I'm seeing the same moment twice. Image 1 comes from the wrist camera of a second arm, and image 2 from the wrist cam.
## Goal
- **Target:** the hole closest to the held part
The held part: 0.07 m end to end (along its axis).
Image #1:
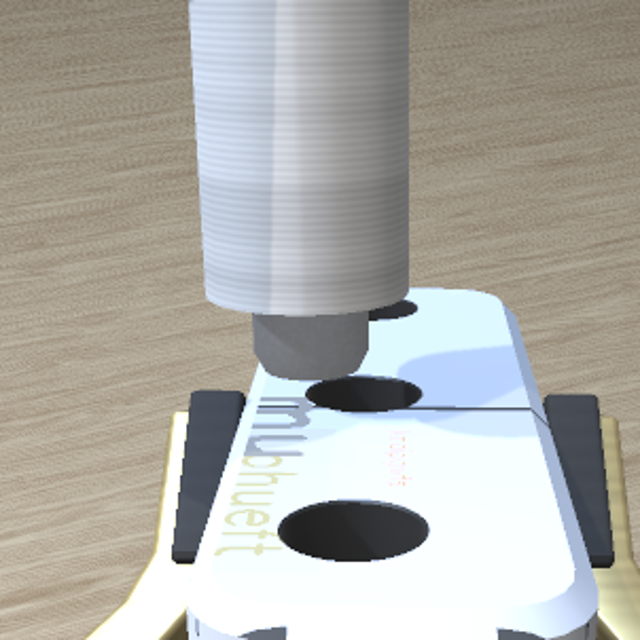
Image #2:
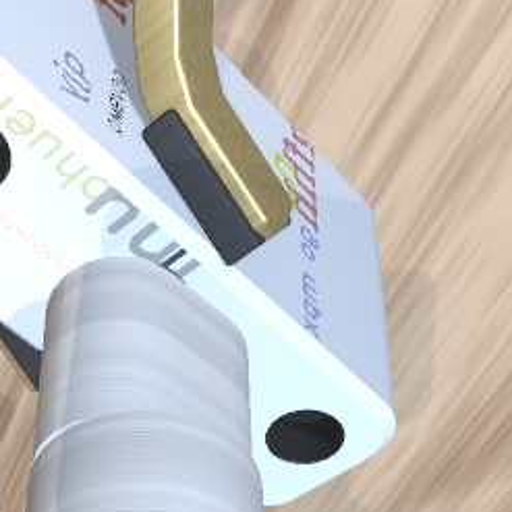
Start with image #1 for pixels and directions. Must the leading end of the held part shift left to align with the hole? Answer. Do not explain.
no

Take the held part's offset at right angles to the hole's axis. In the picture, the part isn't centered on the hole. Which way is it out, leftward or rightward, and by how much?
Leftward, 5 mm

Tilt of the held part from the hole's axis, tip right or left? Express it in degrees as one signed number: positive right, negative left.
1

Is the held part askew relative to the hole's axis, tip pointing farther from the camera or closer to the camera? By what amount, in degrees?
closer, 1°

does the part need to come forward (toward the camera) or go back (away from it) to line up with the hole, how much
back, 5 mm

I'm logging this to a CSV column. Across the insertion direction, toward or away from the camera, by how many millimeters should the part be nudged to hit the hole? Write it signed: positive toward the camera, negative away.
-5

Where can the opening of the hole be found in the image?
(364, 393)

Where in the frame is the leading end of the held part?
(311, 367)

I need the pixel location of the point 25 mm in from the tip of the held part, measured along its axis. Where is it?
(303, 79)

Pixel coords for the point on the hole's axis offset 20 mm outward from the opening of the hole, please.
(363, 180)

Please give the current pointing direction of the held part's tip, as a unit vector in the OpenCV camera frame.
[0.00, 0.93, 0.38]

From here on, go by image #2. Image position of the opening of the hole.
(151, 311)

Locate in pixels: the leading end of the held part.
(149, 290)

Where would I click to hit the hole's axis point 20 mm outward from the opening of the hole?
(145, 424)

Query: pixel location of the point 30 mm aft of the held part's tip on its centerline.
(145, 476)

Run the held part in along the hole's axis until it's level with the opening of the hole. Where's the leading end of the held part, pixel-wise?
(150, 268)

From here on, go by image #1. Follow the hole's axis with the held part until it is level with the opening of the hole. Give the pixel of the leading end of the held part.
(312, 410)

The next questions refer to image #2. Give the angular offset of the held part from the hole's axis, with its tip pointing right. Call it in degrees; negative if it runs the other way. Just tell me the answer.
-1
